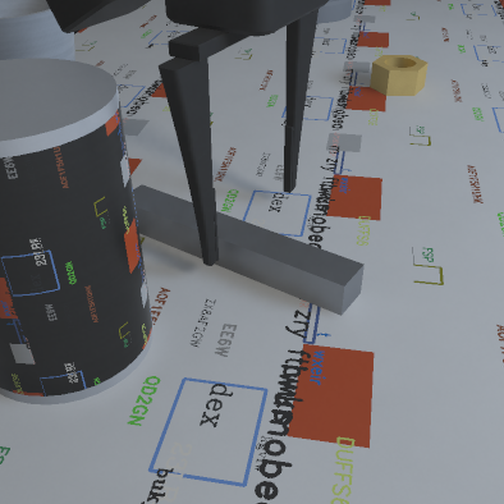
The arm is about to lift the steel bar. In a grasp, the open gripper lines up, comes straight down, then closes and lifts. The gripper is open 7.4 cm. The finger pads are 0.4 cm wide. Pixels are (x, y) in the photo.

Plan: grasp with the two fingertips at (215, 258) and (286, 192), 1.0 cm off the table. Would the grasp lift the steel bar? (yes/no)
yes
